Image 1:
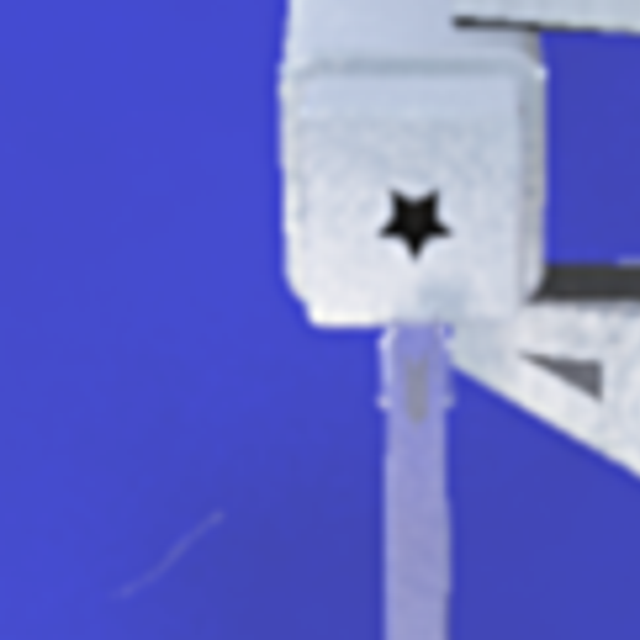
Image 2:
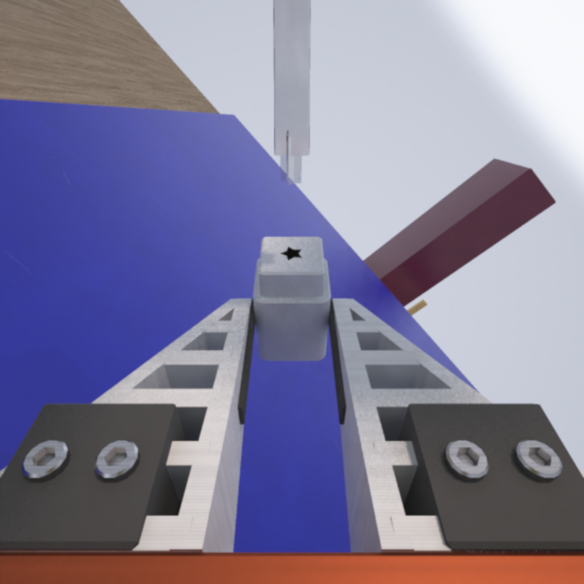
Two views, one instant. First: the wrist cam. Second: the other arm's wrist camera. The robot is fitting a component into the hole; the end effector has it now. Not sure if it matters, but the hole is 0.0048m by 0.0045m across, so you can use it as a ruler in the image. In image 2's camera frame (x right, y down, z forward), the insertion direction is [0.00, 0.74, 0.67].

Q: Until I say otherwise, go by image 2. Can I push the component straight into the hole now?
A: Yes. It's lined up and straight, so push it straight in.
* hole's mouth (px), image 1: (415, 222)
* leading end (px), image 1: (415, 330)
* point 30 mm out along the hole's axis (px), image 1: (416, 444)
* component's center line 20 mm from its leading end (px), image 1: (417, 498)
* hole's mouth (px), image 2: (292, 253)
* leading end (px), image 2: (292, 180)
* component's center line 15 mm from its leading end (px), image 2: (292, 87)
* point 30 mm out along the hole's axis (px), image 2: (292, 94)
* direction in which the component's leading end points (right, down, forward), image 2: [0.00, 0.74, 0.67]
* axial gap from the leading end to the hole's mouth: 15.9 mm
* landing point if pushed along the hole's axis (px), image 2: (292, 253)
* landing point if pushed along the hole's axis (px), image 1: (415, 222)
